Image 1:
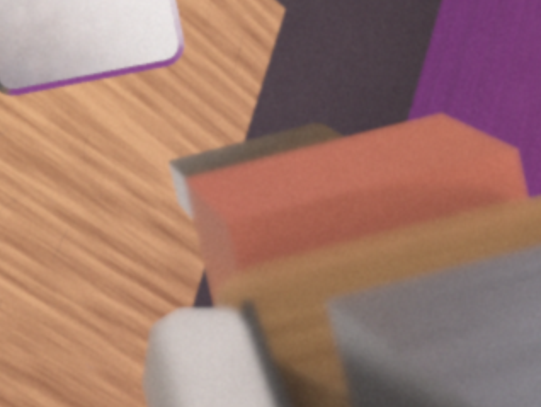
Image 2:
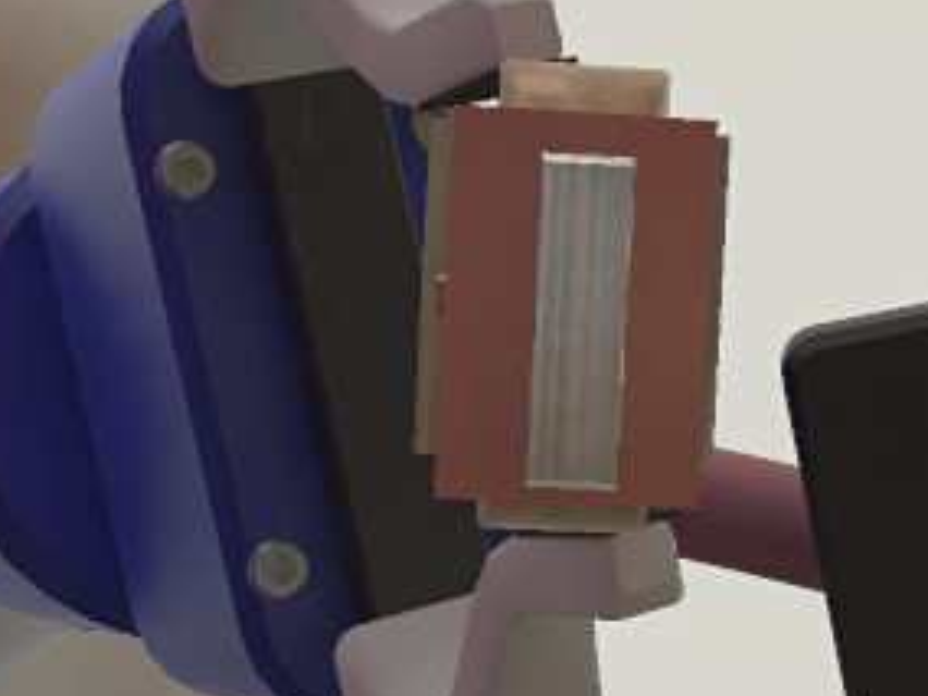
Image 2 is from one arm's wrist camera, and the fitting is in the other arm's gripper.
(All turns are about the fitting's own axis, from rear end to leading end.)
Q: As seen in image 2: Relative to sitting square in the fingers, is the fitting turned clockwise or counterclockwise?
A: clockwise

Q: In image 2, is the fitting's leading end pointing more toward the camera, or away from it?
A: toward

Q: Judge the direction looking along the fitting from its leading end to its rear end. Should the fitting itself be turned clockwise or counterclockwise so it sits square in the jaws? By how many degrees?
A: counterclockwise, 16°

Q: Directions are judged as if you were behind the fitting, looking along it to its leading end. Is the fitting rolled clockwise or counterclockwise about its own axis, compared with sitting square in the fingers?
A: counterclockwise

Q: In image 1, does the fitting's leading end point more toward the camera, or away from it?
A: away
